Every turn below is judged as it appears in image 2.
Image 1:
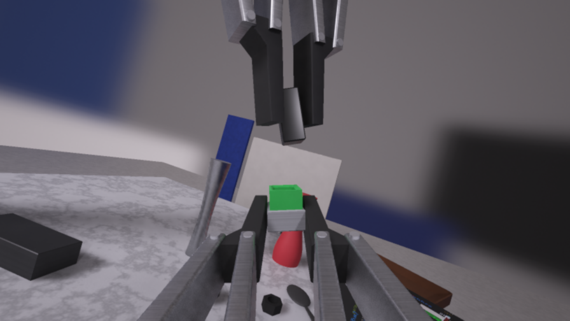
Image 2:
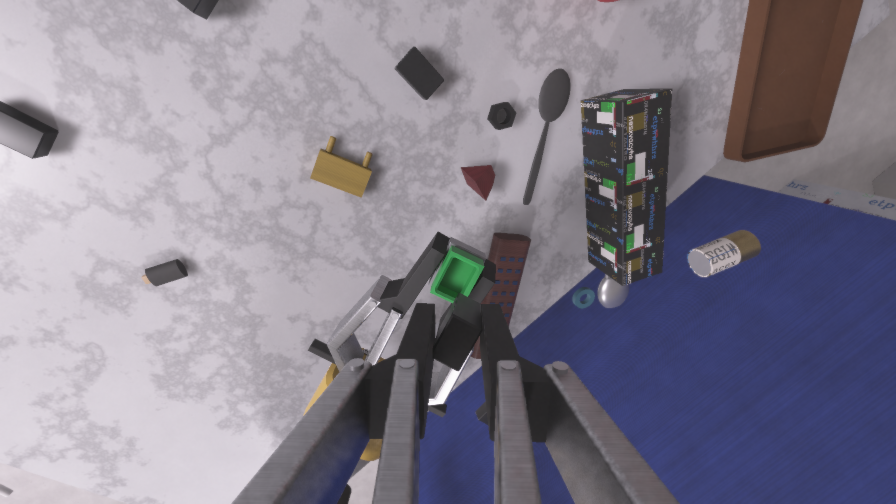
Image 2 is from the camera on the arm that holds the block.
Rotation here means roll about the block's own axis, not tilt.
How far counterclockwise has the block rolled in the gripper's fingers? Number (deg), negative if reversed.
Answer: -27.2
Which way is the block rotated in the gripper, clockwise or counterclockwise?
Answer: clockwise
